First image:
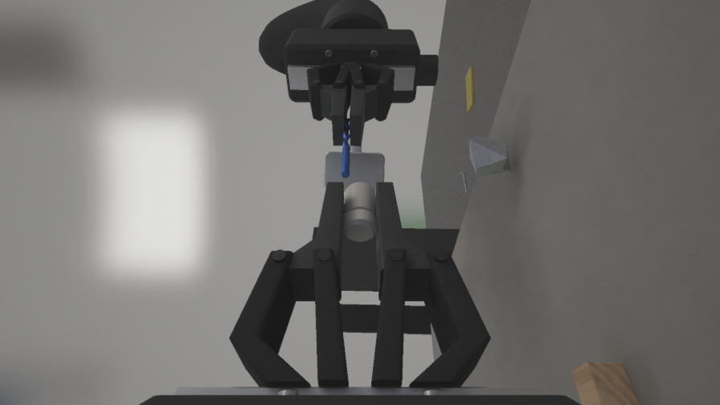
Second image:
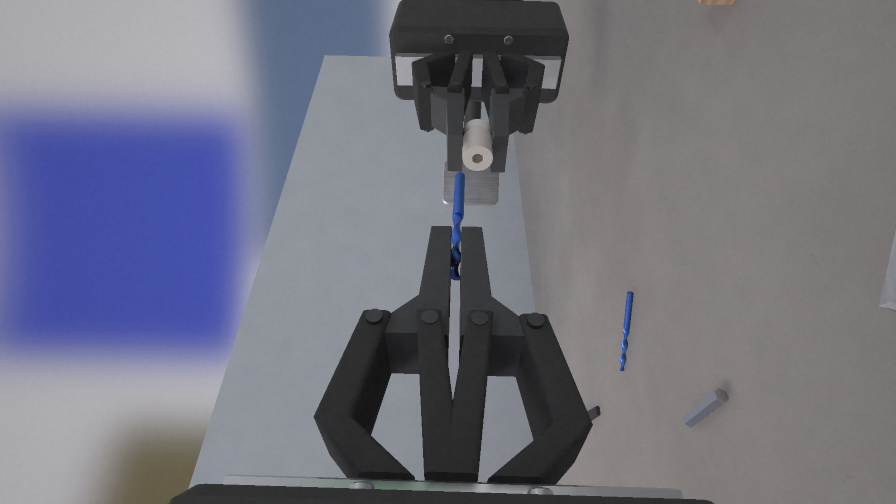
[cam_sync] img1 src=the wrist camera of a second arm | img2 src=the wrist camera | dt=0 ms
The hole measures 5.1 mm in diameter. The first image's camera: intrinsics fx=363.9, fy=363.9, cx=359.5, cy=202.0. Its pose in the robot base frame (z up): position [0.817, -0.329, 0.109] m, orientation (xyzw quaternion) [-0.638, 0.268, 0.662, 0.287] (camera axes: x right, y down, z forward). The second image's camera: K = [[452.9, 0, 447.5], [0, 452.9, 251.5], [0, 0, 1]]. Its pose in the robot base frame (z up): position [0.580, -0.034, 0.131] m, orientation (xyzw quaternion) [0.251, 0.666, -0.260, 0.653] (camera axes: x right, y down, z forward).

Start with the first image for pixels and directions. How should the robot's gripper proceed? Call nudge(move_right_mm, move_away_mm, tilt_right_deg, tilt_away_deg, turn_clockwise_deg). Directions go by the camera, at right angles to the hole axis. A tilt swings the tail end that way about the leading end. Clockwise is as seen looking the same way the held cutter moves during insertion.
nudge(7.7, -6.2, 1, -3, 0)

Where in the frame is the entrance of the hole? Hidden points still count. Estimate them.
[360, 193]

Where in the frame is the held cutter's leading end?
[345, 175]

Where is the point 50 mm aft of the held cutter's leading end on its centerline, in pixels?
[347, 126]

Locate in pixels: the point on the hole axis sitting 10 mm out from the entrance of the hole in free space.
[360, 179]

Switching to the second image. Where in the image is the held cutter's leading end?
[460, 175]

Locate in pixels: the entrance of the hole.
[477, 158]

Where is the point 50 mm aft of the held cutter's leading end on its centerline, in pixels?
[455, 260]

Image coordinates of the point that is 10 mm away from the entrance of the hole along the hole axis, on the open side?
[478, 172]

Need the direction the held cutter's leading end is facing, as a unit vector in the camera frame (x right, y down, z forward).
[0.05, -0.71, 0.71]

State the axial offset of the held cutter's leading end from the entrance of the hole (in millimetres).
20.2 mm

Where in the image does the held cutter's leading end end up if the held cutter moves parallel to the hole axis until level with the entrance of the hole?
[460, 147]

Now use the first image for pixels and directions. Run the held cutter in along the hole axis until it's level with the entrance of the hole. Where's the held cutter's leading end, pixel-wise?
[343, 202]

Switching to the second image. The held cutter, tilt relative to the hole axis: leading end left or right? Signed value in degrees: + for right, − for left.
+1

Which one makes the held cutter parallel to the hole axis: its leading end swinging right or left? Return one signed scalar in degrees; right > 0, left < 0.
-1
